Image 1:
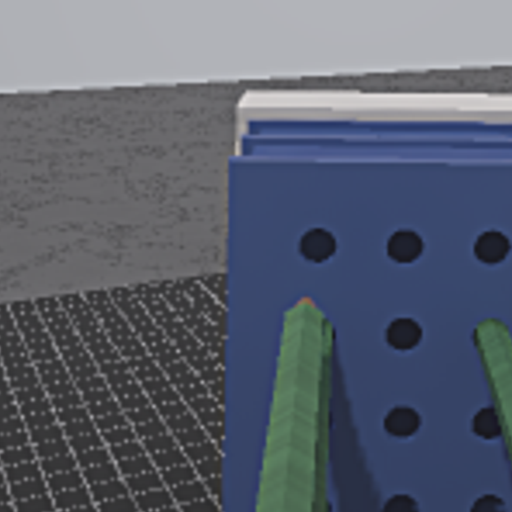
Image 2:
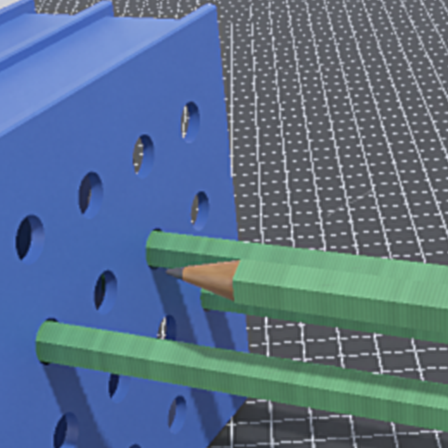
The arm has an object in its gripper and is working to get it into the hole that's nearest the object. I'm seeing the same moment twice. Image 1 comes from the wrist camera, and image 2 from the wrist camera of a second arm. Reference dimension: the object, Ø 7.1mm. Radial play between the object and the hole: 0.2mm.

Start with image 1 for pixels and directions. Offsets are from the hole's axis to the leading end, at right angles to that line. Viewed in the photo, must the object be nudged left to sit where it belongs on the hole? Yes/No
No

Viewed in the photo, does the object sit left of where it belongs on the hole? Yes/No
Yes

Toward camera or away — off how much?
1.7 mm away from the camera.

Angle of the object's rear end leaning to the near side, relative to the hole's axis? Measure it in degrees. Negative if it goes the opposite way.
0
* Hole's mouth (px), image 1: (317, 247)
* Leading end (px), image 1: (306, 297)
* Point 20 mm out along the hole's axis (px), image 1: (314, 281)
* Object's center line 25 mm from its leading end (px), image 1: (301, 355)
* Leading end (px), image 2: (167, 271)
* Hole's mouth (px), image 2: (30, 239)
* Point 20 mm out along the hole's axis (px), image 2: (146, 254)
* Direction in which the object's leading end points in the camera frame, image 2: [-0.90, -0.14, 0.40]
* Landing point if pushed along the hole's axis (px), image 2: (27, 253)
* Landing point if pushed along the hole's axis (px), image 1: (311, 255)
